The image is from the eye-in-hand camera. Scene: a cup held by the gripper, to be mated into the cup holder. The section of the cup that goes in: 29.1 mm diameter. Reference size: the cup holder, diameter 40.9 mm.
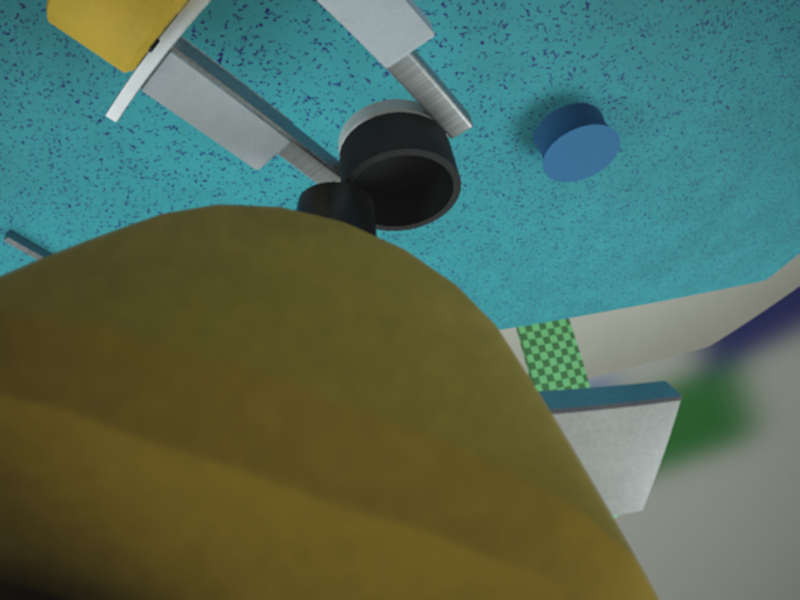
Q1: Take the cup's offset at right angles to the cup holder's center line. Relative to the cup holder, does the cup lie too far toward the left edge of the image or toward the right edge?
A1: It lies too far toward the left edge.
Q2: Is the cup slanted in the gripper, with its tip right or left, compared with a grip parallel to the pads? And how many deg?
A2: 0°
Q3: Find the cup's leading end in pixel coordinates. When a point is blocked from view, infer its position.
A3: (335, 205)
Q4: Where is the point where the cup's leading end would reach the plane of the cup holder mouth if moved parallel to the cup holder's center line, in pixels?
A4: (335, 198)
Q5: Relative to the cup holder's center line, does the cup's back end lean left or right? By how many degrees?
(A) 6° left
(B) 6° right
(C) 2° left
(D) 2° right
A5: A
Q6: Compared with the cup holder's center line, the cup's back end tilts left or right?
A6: left
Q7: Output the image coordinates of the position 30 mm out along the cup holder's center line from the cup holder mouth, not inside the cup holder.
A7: (413, 256)
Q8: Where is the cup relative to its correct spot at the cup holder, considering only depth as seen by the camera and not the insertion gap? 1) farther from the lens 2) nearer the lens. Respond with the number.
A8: 2
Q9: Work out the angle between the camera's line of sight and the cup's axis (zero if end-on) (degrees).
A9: 54°
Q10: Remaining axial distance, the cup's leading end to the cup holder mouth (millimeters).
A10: 3.4 mm
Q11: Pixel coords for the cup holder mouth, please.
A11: (402, 193)
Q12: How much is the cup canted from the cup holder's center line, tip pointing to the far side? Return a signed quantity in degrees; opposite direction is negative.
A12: -5
